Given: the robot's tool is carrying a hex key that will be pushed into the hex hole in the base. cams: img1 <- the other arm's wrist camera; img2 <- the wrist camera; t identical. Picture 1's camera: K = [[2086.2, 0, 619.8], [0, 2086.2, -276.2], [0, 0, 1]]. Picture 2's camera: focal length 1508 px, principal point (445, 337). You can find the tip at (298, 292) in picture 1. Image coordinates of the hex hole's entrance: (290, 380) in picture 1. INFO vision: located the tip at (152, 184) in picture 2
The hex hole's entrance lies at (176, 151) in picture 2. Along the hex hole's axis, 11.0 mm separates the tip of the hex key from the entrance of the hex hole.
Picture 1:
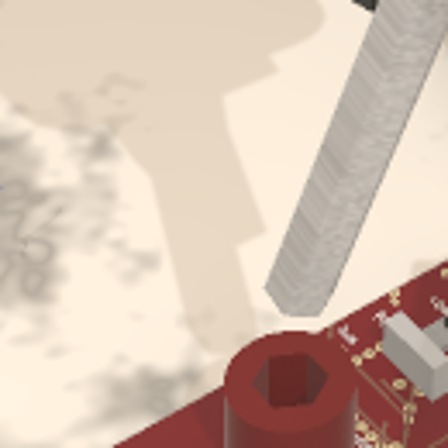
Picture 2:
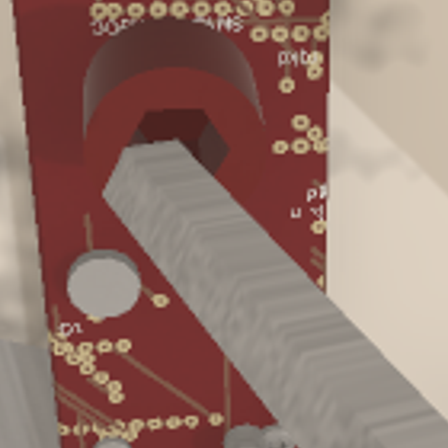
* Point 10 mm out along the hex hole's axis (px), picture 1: (290, 320)
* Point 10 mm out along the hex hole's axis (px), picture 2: (182, 206)
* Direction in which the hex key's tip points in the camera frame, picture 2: [-0.46, -0.44, 0.78]
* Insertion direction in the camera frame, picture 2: [-0.19, -0.56, 0.81]
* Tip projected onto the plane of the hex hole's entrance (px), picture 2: (147, 124)
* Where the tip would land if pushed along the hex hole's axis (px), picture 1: (297, 357)
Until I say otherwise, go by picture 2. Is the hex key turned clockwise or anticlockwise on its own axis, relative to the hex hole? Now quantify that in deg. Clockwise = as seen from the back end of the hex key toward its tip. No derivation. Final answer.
0°
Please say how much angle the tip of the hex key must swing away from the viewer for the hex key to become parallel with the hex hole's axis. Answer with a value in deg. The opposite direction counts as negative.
-5
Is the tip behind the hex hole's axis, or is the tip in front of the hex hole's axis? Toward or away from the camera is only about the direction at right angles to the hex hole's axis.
In front
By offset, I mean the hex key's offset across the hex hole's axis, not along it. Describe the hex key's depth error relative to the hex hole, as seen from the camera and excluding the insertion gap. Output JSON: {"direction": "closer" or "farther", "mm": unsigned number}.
{"direction": "closer", "mm": 2.8}
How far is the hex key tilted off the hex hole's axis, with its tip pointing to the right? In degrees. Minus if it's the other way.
-16
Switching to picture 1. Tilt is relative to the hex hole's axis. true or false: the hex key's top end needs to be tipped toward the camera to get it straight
false
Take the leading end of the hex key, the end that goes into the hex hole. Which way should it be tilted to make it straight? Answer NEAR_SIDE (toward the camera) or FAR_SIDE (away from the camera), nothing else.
NEAR_SIDE
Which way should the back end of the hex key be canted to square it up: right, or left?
It should be canted left.
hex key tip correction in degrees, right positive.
14
